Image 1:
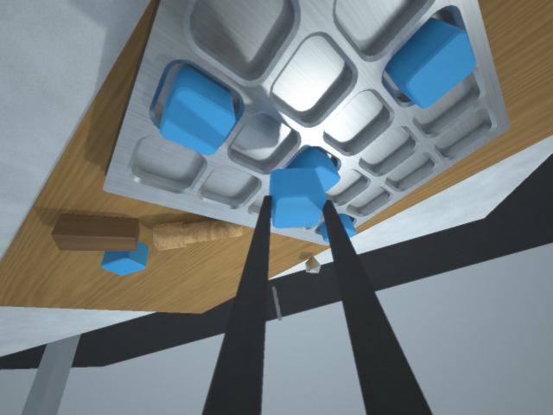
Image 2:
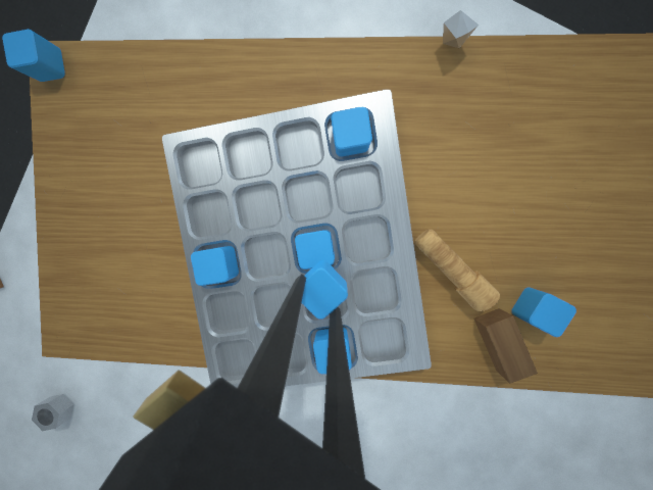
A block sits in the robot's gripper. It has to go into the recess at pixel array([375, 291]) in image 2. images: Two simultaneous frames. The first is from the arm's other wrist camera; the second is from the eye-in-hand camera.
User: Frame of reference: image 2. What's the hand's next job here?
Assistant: Tilt the block's back end 6 deg toward the top of the picture, pivoting on its leading end. Turn it 34 deg clockwise, as seen from its back end. Shift the block 42 mm right and 11 mm toward the bottom of the picture. Then slide it straight in.
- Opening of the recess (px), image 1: [230, 189]
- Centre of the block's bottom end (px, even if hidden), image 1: [291, 185]
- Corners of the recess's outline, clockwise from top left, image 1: [219, 164], [263, 182], [238, 209], [196, 197]
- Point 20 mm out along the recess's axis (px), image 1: [232, 211]
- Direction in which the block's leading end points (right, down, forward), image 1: [-0.12, -0.74, 0.66]
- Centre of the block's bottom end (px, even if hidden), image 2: [322, 283]
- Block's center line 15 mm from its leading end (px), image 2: [321, 290]
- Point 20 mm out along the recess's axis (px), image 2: [379, 298]
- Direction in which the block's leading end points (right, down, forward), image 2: [0.05, -0.17, 0.98]
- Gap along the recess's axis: 22 mm
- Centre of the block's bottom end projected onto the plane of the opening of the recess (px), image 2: [324, 277]
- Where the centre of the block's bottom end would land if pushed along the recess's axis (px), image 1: [283, 162]
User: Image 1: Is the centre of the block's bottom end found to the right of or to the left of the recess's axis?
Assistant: Right
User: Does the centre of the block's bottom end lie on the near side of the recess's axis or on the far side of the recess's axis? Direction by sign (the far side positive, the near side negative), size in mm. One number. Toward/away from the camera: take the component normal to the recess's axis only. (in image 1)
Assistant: -16
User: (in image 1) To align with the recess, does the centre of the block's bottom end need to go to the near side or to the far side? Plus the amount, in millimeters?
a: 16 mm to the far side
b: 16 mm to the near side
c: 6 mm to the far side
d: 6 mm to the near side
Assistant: a
